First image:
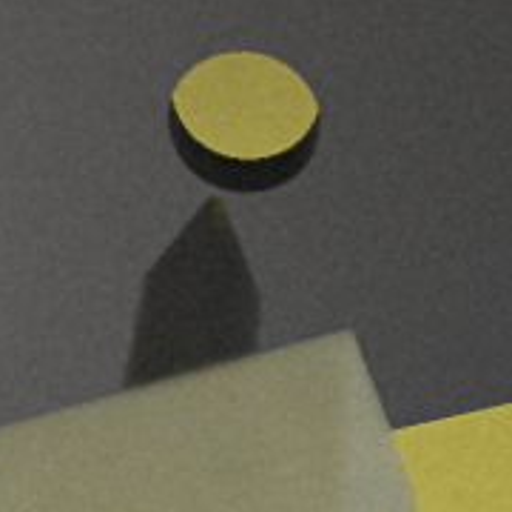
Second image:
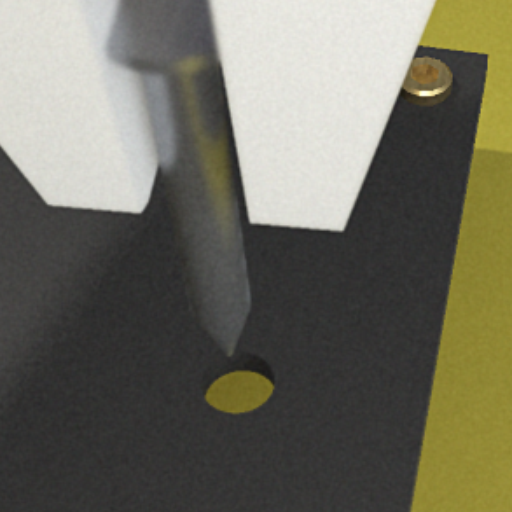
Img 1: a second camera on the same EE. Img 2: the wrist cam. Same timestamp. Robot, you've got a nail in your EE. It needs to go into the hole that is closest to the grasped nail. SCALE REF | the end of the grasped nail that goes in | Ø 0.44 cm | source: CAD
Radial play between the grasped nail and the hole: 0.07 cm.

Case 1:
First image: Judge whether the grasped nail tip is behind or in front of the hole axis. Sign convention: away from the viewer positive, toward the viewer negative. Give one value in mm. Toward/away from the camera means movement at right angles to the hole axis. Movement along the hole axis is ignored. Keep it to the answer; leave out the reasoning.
0
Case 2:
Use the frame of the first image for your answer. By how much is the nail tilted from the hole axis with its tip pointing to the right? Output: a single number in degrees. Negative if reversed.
2
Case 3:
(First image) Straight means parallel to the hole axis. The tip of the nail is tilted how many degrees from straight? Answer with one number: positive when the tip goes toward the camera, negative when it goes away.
+2°
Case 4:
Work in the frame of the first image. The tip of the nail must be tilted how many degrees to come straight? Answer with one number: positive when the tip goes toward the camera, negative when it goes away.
-2°
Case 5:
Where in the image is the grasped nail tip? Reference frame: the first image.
(214,204)
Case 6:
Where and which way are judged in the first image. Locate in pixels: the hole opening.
(244,124)
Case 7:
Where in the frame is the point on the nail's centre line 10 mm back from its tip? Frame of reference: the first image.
(191,363)
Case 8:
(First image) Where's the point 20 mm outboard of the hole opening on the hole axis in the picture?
(224,426)
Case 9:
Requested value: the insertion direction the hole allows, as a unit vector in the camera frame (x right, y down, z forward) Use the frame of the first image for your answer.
[-0.02, -0.70, 0.71]
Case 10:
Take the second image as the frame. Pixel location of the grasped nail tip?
(228,352)
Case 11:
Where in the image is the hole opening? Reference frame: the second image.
(237,382)
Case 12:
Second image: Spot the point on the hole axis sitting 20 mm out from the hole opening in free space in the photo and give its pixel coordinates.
(210,220)
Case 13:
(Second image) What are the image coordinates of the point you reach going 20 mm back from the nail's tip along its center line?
(200,187)
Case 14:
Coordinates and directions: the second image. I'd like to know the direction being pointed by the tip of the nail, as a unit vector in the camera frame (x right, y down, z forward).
[-0.07, 0.53, 0.84]
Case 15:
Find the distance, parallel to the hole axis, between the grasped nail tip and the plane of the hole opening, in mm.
6 mm
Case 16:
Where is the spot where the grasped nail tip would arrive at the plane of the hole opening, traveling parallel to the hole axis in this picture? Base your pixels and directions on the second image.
(235,392)
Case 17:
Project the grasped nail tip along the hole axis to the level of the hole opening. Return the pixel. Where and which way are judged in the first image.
(220,130)
